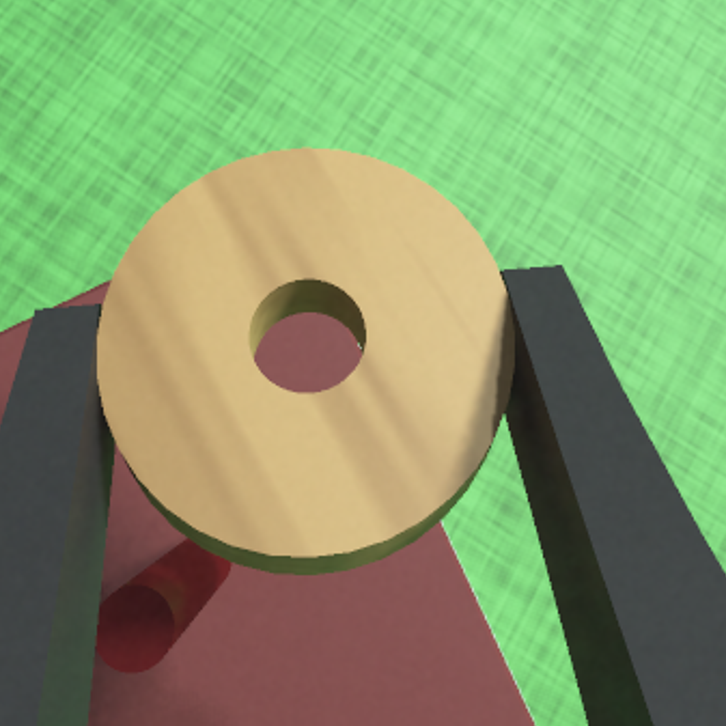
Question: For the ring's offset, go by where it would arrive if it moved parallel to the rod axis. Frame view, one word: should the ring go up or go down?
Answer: down
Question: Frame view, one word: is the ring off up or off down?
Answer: up
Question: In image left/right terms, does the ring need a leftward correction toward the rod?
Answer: Yes
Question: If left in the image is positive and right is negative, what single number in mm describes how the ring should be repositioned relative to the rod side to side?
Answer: +15.9 mm
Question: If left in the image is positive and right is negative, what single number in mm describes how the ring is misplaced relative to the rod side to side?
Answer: -15.9 mm
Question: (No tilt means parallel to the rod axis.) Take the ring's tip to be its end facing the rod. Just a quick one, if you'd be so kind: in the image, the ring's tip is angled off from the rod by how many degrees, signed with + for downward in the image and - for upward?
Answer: +16°
